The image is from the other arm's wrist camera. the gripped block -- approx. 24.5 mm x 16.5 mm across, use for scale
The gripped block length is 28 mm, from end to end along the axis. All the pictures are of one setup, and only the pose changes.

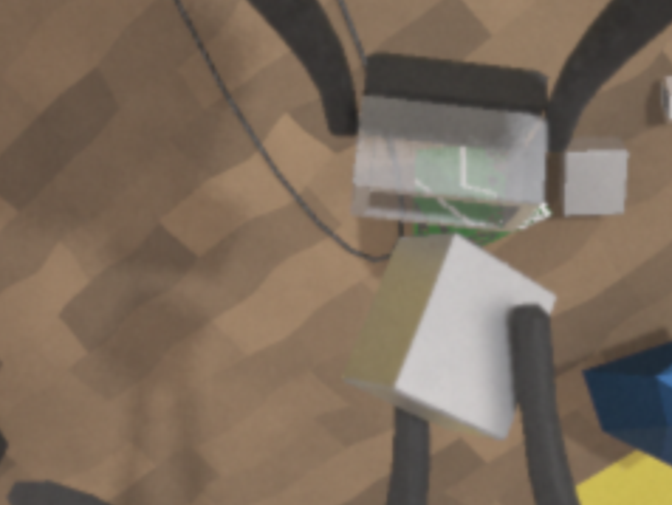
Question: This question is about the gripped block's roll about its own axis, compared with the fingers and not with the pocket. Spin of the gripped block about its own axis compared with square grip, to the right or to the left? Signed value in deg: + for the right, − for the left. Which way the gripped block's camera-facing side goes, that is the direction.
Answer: -19

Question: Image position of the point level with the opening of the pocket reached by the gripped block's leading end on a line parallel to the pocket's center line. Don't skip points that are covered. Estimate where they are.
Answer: x=482, y=215

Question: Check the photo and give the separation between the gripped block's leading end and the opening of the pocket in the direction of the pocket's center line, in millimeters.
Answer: 9.0

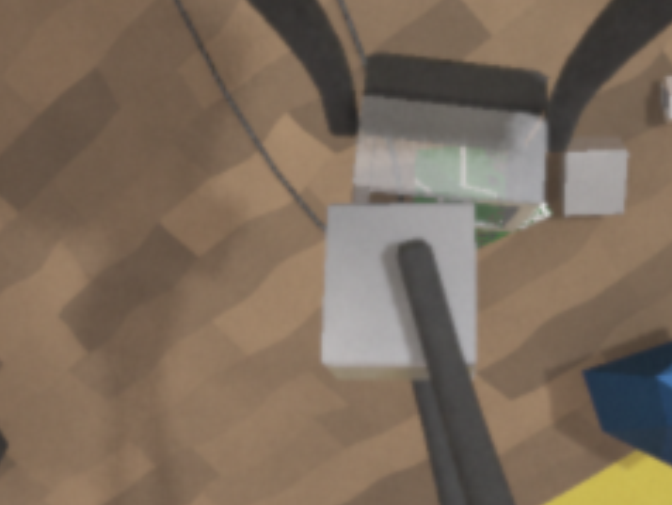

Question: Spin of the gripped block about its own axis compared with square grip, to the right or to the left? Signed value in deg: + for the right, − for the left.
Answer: -8

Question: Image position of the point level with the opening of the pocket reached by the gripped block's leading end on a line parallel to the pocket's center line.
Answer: x=404, y=206

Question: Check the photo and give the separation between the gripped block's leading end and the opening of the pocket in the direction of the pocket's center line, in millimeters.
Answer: 1.9

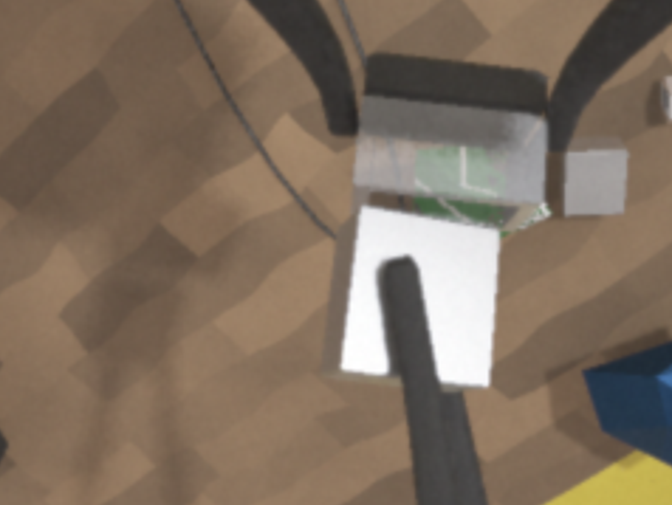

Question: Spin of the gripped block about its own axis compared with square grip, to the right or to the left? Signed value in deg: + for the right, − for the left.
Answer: 29

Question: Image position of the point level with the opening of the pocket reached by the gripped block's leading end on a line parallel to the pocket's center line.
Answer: x=417, y=208

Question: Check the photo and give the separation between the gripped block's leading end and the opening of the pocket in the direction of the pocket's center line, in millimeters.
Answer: 3.3

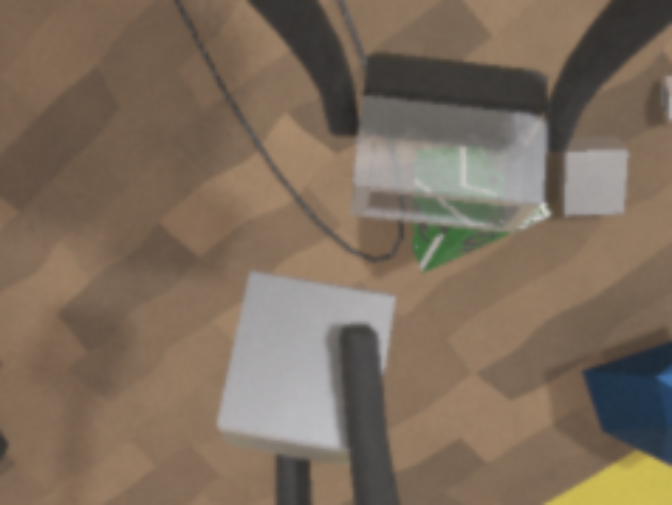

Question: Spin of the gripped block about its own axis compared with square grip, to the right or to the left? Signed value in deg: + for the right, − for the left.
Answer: -26

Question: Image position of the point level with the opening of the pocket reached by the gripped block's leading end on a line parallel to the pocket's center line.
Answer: x=333, y=202

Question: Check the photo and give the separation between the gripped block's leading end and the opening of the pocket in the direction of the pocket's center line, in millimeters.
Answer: 17.1

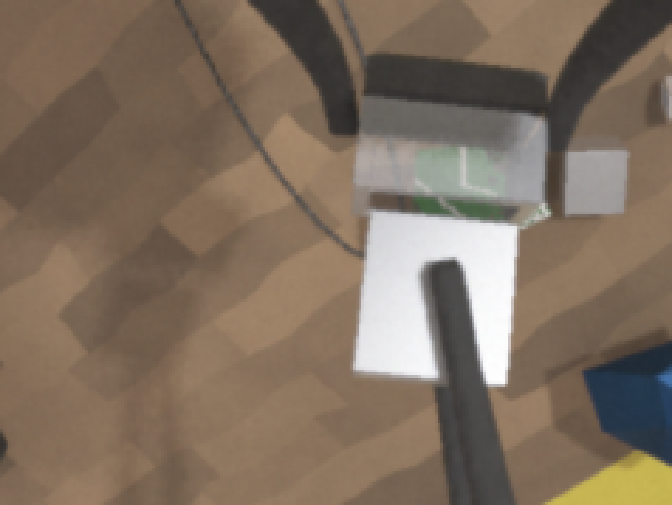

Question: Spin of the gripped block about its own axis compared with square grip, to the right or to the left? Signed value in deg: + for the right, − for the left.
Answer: 0

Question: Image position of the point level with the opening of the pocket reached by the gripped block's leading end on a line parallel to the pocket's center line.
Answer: x=440, y=210

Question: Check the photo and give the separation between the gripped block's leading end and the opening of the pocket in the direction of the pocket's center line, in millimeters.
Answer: 2.6

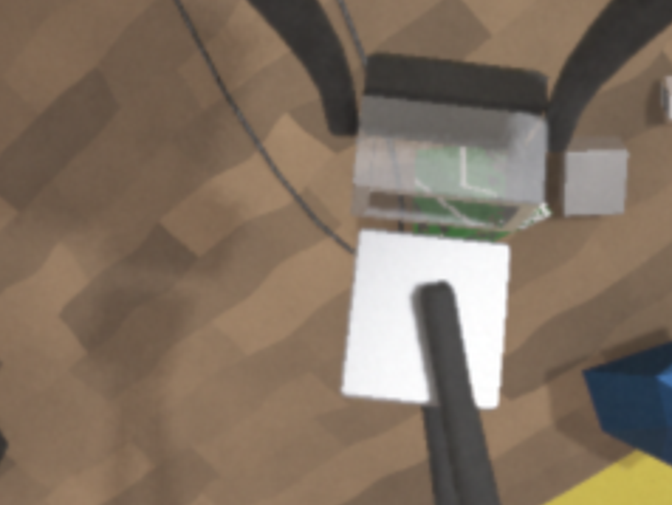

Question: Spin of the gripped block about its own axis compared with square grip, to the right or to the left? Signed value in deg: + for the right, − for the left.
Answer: 0

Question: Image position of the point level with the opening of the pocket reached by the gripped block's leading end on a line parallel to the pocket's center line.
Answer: x=432, y=207

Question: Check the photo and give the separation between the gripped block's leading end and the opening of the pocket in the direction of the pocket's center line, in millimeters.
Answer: 6.6

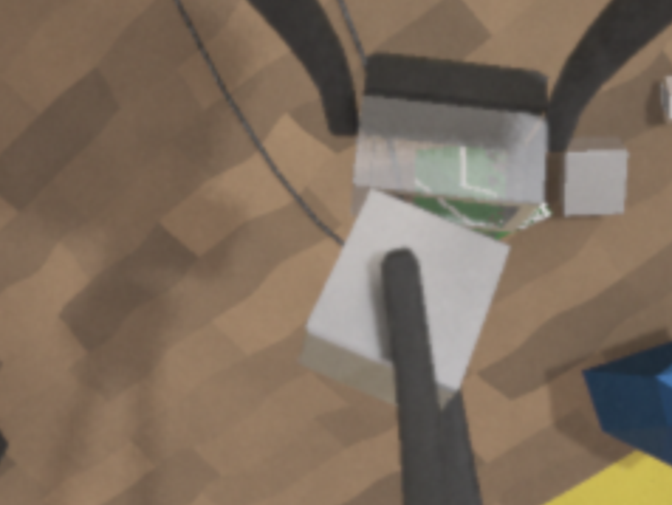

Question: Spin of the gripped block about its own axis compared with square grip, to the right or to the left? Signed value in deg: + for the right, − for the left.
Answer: 20

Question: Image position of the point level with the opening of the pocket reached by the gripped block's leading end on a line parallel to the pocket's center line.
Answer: x=434, y=205

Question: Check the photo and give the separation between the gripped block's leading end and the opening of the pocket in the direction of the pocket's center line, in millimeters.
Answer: 5.8

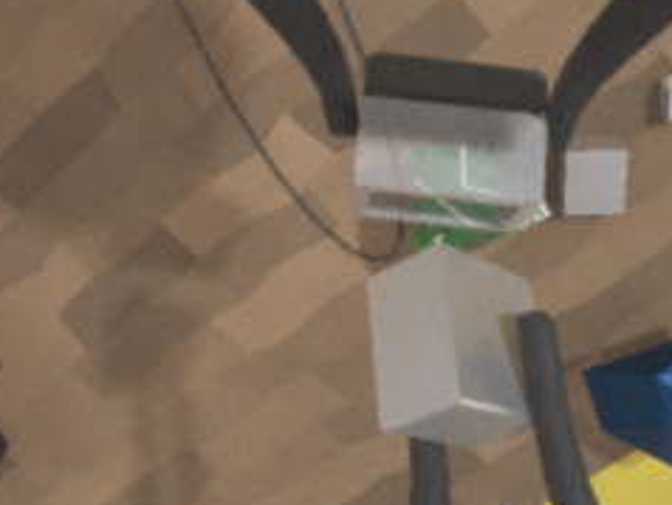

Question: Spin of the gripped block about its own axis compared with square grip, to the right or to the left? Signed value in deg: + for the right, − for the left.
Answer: -1

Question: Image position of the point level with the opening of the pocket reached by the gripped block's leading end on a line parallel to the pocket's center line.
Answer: x=455, y=212

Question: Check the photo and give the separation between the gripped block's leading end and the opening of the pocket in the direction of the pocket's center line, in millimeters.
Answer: 11.7
